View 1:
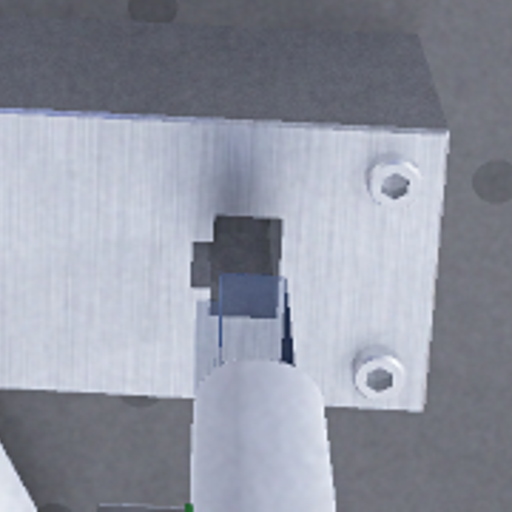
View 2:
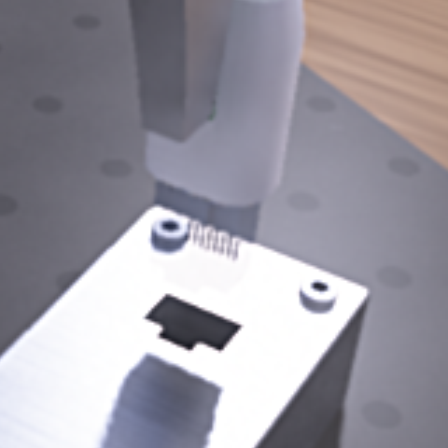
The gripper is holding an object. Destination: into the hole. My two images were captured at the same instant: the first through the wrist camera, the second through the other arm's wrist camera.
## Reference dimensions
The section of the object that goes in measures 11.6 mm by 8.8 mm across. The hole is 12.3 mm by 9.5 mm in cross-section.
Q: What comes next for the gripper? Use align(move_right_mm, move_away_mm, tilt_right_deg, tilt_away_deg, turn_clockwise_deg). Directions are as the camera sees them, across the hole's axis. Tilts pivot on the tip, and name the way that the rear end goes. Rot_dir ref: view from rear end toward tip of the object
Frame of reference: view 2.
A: align(0.2, -0.1, 0, 0, 0)
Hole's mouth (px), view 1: (245, 267)
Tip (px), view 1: (250, 322)
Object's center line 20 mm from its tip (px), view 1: (259, 476)
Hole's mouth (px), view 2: (193, 321)
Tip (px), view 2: (198, 267)
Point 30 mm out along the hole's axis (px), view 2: (219, 133)
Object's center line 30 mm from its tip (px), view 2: (225, 68)
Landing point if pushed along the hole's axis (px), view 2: (191, 321)
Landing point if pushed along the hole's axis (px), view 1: (246, 265)
